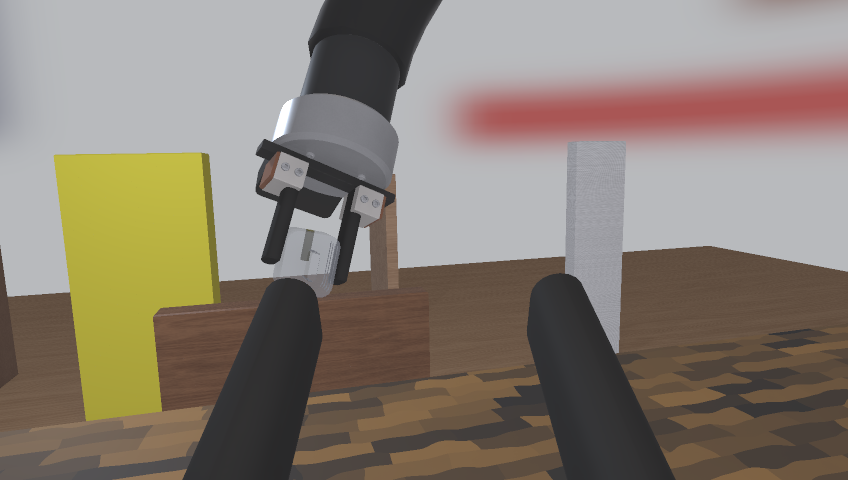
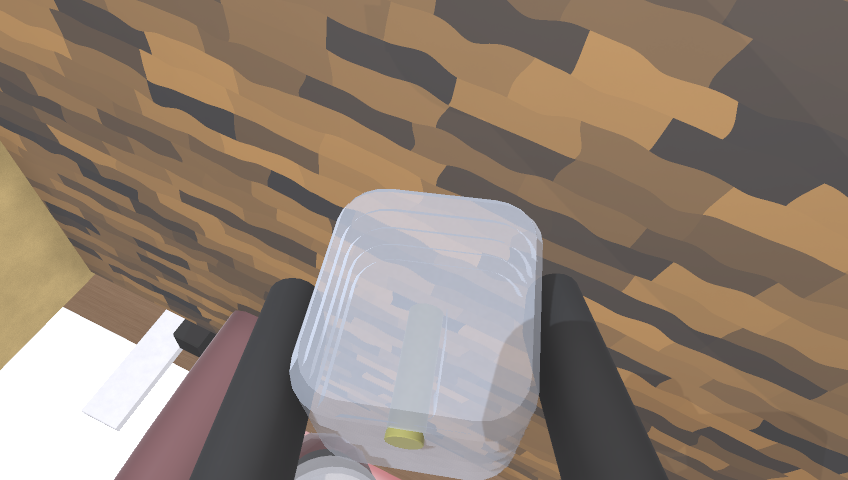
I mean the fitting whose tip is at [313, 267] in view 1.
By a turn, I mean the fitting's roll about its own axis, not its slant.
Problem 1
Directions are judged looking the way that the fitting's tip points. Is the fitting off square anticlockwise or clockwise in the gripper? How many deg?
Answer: clockwise, 10°

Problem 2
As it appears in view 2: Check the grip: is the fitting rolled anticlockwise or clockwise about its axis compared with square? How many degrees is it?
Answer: clockwise, 10°

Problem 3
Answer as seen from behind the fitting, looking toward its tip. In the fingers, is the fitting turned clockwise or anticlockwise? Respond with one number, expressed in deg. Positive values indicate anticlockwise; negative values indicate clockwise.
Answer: -10

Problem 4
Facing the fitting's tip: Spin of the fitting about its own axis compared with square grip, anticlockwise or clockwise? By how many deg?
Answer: anticlockwise, 10°
